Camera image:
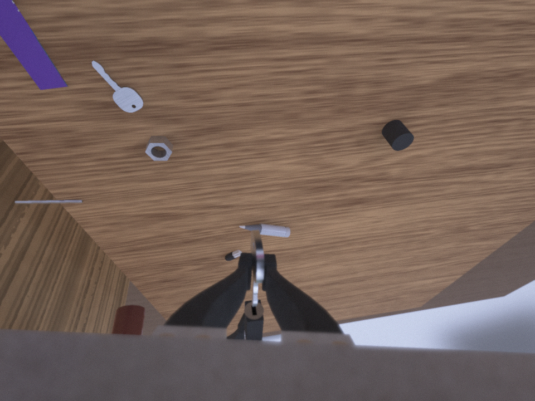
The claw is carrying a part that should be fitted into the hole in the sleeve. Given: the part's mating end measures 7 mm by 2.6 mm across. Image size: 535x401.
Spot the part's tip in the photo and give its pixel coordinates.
(254, 304)
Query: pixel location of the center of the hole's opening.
(254, 310)
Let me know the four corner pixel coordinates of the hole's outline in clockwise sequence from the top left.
(251, 305), (255, 305), (257, 315), (252, 315)
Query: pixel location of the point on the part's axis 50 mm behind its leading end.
(257, 244)
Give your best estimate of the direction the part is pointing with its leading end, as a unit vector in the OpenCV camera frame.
[-0.05, 0.84, 0.54]
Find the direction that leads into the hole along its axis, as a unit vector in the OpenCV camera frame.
[-0.05, 0.84, 0.54]
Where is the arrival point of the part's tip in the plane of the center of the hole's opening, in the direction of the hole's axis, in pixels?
(253, 318)
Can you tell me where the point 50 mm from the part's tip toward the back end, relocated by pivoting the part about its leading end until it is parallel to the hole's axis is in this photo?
(257, 244)
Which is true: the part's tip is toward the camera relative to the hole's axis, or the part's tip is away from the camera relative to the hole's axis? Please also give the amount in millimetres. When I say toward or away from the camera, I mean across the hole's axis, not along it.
Toward, 5.8 mm
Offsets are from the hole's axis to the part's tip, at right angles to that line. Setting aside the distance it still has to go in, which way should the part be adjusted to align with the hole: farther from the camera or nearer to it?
Farther
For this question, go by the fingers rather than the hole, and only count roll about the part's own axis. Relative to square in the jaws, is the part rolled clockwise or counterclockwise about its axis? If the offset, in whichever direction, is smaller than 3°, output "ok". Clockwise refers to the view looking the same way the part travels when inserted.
Counterclockwise
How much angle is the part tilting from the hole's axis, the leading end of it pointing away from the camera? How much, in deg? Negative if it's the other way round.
0
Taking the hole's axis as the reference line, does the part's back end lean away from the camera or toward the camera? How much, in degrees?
0°
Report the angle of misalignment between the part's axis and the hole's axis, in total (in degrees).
0°
